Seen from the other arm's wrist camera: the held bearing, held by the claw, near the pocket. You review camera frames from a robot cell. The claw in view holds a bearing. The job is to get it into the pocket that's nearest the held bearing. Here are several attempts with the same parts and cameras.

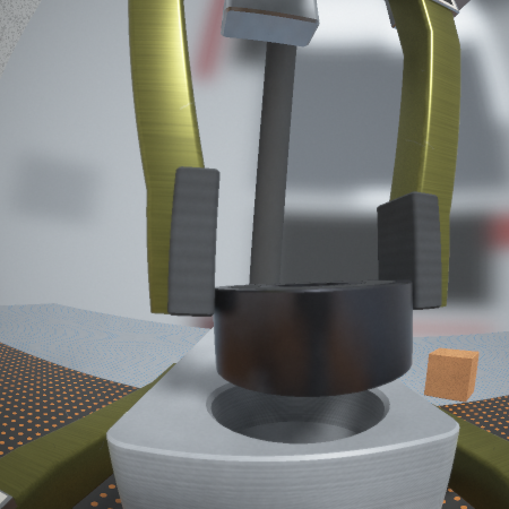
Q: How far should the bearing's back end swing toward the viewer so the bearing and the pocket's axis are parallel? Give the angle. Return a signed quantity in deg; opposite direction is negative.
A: -1
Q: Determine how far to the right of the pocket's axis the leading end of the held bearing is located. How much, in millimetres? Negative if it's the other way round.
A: 3
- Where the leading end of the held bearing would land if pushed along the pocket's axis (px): (312, 412)
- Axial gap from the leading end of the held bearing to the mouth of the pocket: 12 mm

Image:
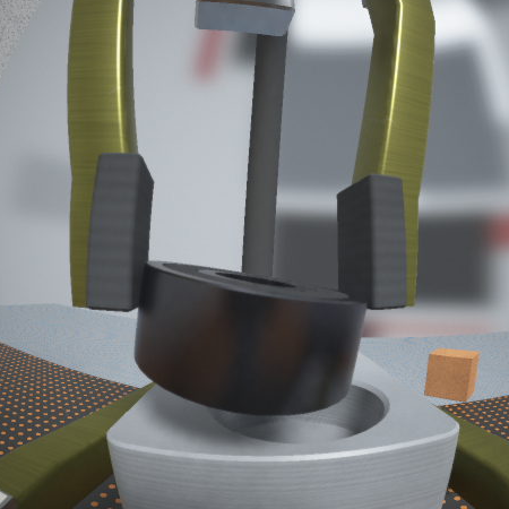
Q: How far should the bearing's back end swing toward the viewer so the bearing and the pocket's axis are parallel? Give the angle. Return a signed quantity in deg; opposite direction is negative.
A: -3
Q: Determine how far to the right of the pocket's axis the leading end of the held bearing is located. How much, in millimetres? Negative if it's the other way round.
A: -11
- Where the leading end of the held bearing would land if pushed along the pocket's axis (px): (244, 425)
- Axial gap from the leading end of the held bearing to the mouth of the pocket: 13 mm
